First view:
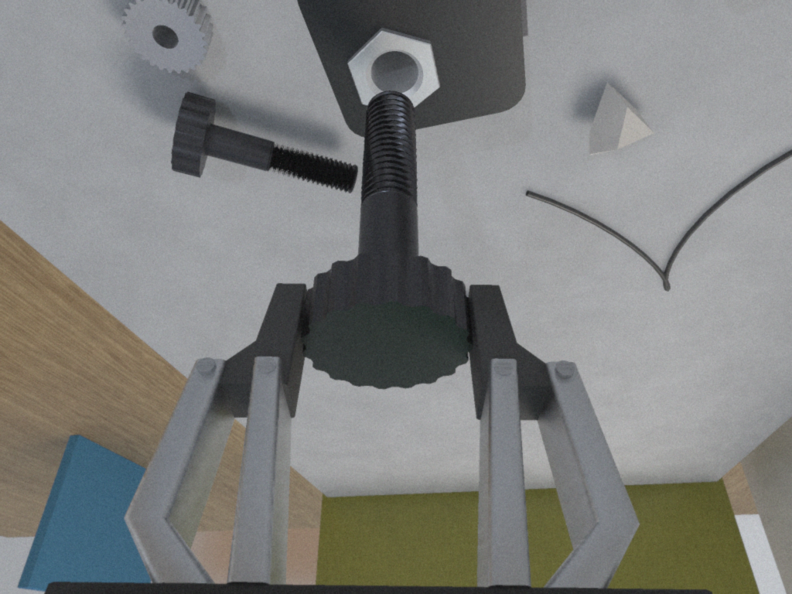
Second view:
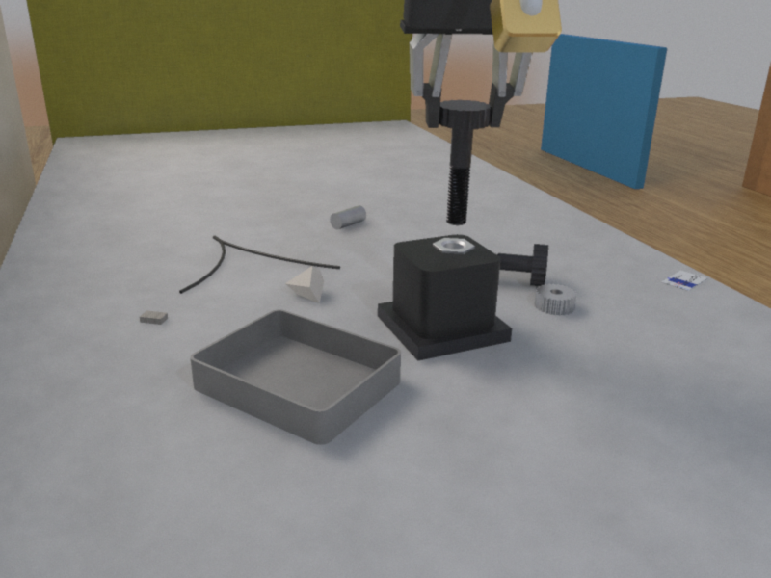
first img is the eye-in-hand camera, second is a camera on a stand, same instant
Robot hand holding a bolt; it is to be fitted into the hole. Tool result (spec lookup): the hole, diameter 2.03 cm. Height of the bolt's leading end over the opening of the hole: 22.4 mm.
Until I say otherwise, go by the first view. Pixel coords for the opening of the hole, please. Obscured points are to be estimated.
(394, 76)

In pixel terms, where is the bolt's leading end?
(390, 111)

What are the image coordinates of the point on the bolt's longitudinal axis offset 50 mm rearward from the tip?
(389, 199)

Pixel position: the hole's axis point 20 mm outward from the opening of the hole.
(394, 106)

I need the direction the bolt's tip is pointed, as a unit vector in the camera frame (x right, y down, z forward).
[0.00, -0.81, 0.58]

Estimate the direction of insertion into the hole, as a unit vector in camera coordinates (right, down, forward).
[0.01, -0.83, 0.55]

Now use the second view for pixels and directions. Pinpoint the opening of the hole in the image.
(453, 244)

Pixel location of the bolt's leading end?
(456, 222)

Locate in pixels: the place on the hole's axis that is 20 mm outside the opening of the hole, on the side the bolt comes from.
(454, 224)

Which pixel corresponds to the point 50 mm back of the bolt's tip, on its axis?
(459, 171)

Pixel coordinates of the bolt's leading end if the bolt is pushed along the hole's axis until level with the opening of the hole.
(455, 244)

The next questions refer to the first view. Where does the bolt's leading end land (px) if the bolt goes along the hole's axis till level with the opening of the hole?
(391, 77)

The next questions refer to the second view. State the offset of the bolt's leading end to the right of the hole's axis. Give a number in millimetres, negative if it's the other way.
1.3

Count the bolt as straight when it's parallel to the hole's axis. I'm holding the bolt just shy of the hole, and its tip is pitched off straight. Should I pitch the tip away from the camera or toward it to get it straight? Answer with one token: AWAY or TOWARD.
TOWARD

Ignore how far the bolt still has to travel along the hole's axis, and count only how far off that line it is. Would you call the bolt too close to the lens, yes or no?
No

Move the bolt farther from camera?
No
